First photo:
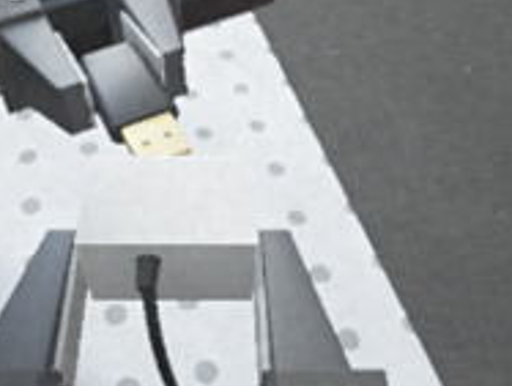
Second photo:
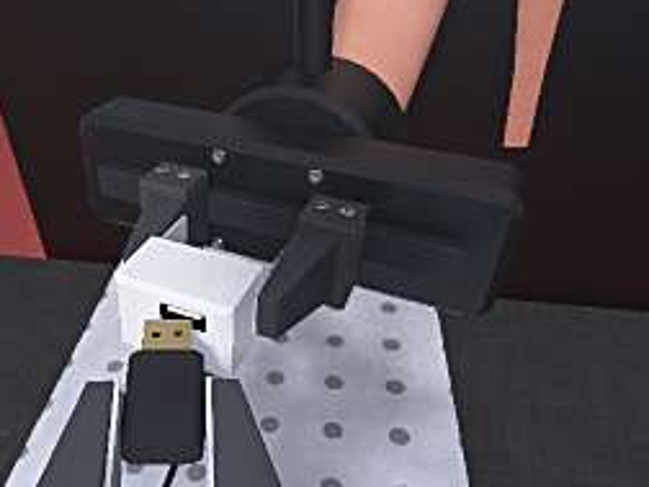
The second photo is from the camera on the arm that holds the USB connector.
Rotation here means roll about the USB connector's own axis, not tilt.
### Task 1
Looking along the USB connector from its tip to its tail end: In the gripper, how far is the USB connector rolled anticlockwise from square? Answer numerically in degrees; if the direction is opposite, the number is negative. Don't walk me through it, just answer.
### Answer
0
